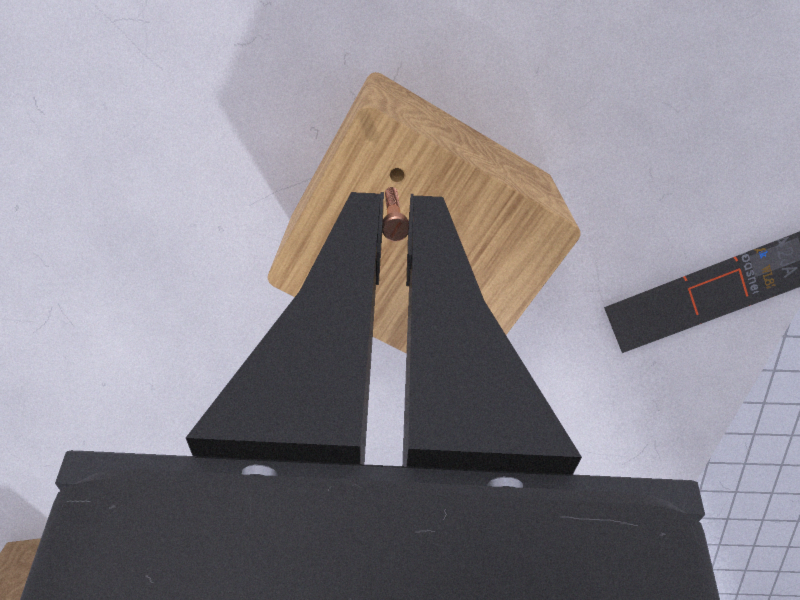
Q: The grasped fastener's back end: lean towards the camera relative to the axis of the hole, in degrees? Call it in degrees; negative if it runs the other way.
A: -3
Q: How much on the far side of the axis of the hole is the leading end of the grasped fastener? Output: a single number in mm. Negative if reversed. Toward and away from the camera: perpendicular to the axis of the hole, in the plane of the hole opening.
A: +0.6
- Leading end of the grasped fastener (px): (391,192)
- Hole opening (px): (397,175)
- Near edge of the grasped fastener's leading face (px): (391,186)
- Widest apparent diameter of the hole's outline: 15 px
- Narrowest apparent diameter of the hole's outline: 14 px
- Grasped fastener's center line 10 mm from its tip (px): (393,210)
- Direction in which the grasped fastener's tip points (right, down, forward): [-0.06, -0.52, 0.85]
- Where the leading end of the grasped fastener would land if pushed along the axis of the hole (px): (392,177)
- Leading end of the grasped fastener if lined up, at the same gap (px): (396,190)
